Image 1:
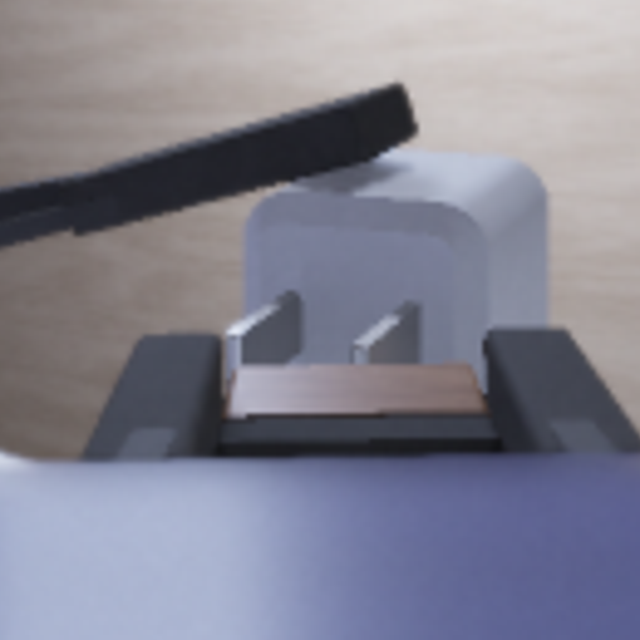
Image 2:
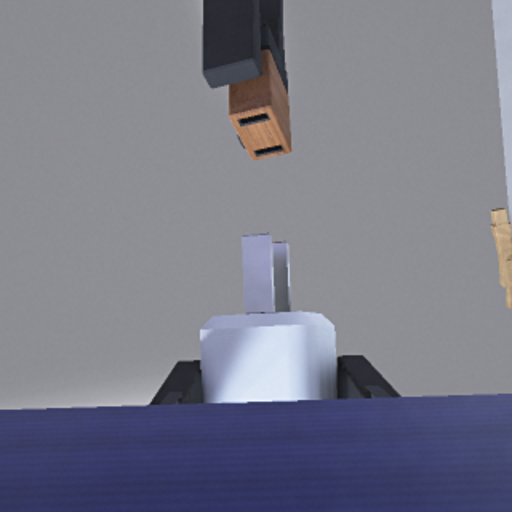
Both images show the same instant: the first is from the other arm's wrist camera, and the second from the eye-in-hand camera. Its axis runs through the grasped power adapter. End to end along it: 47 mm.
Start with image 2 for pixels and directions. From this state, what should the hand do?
Tilt the grasped power adapter's back end 21° toward the viewer, pivoting on its tip. Move the grasped power adapter 5 mm away from the viewer. Then slide it straight in.
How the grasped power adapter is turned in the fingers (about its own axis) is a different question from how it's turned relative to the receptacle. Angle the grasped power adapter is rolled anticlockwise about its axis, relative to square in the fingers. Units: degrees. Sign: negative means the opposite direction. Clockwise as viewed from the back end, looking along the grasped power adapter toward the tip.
18
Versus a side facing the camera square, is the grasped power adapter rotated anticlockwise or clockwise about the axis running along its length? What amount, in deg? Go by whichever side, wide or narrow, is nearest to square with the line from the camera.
anticlockwise, 17°
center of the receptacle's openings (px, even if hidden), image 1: [353, 433]
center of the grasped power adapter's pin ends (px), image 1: [294, 373]
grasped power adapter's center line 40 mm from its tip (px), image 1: [423, 272]
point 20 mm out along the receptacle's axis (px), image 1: [349, 382]
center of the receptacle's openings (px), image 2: [261, 135]
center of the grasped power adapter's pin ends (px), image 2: [265, 238]
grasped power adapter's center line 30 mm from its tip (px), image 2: [271, 374]
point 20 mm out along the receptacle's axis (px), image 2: [264, 204]
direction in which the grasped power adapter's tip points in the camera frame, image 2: [-0.04, -1.00, 0.06]
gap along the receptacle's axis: 32 mm
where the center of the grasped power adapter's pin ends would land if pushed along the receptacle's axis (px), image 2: [261, 122]
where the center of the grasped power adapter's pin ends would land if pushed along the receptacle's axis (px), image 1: [289, 453]
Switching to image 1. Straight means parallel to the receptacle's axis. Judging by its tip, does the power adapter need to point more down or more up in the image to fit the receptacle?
up
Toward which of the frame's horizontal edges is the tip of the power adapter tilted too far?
Toward the bottom edge
